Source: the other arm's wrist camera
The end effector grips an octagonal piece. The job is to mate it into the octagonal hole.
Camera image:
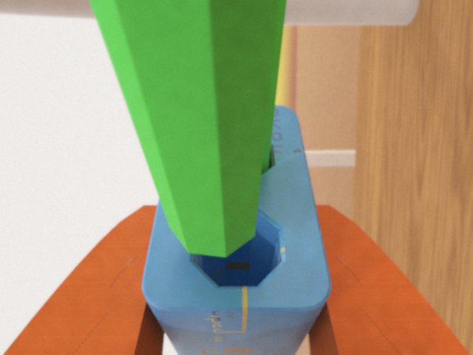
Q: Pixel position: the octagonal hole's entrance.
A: (237, 243)
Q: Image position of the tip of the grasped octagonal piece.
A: (214, 217)
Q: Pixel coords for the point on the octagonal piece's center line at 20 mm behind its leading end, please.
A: (207, 152)
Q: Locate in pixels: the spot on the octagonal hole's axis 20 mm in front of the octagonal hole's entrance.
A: (237, 185)
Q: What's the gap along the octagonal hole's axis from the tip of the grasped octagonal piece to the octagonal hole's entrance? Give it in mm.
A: 9 mm
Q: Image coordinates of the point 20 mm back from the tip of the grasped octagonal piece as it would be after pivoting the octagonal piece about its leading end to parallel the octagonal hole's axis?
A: (208, 145)
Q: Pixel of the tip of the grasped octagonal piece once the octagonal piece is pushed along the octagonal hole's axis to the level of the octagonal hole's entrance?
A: (216, 239)
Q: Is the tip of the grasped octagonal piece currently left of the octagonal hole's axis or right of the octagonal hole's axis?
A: Left
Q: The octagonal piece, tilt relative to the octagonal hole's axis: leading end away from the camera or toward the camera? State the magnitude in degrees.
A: Away, 4°
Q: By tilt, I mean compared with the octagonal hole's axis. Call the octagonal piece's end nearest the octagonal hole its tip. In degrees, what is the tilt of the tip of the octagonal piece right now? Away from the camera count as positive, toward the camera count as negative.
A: +4°
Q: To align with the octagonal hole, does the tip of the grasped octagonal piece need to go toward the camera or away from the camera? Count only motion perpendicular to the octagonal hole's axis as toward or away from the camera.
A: Toward
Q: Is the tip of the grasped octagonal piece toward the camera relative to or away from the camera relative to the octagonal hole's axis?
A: Away
